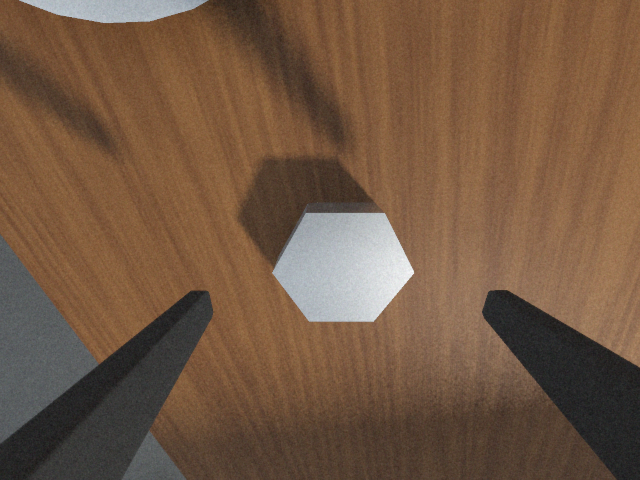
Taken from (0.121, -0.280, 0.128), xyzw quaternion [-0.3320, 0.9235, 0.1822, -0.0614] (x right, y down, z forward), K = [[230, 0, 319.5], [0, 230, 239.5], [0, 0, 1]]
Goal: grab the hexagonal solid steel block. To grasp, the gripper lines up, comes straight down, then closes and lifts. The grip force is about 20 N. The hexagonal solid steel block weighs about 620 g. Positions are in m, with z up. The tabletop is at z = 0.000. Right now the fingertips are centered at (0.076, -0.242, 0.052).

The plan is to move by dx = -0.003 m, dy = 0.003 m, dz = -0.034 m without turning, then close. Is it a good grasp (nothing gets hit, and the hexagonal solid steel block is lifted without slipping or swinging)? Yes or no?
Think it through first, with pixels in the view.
Open fingertips: (242, 269) and (443, 269)
Their height above the table: 0.018 m
Way in: clear.
The fingers overlap it by 0.003 m from their tips.
Width at the pads: 0.074 m
Once gripped, the pads press on it head-on.
Weight: about 620 g
Center of mass: (341, 263), 0.001 m horizontally from the middle of where it's gripped
The pads can hold that.
Answer: Yes

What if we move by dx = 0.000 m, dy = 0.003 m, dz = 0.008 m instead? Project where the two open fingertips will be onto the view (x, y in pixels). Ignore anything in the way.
(197, 322) and (492, 322)

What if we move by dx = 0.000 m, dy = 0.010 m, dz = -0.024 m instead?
(222, 285) and (437, 285)

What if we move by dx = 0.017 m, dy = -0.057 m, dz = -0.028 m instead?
(271, 153) and (530, 151)

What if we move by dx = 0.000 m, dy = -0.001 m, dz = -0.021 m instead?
(231, 273) and (457, 272)
